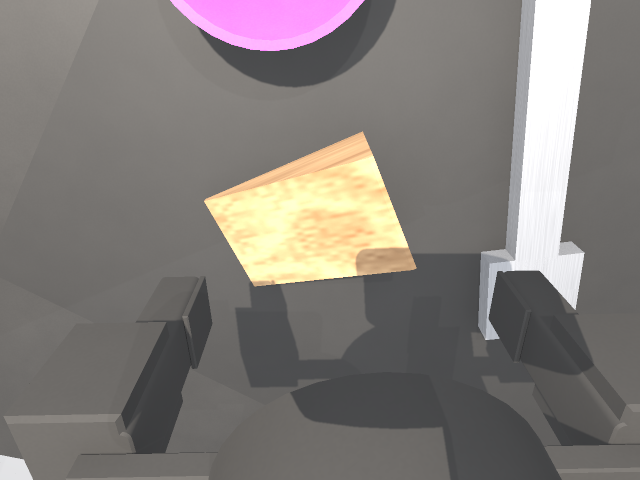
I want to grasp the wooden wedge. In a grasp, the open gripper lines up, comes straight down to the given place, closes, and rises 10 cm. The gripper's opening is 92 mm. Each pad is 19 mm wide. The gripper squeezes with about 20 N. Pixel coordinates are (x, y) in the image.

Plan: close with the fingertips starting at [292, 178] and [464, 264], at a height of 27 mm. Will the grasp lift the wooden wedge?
No.
